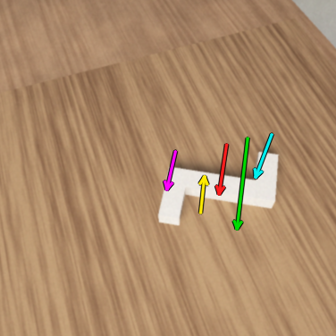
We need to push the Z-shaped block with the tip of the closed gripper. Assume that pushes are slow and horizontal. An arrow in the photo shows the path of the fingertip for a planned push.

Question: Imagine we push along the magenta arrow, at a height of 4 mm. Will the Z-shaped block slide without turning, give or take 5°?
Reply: No.
